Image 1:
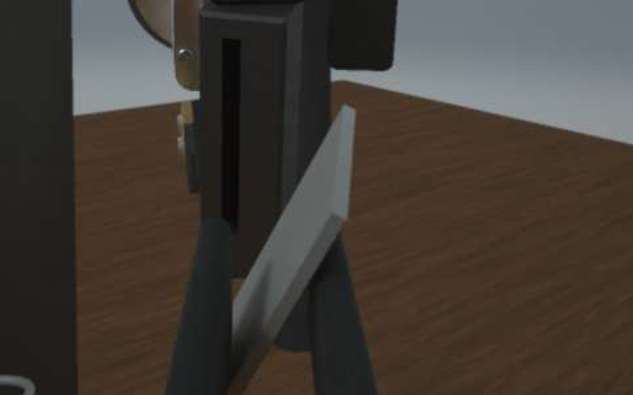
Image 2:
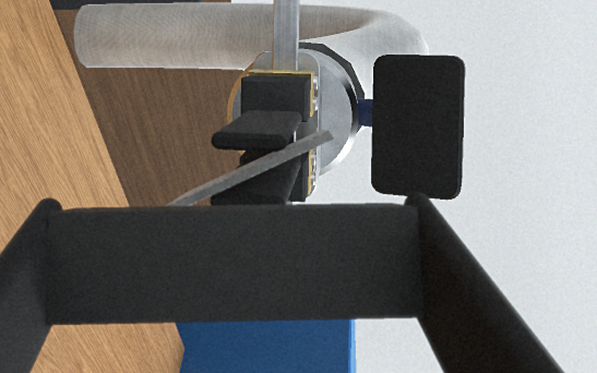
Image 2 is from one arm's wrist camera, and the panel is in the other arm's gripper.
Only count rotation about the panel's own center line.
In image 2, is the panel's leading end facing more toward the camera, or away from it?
Toward

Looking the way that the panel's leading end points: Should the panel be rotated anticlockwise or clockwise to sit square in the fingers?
Anticlockwise
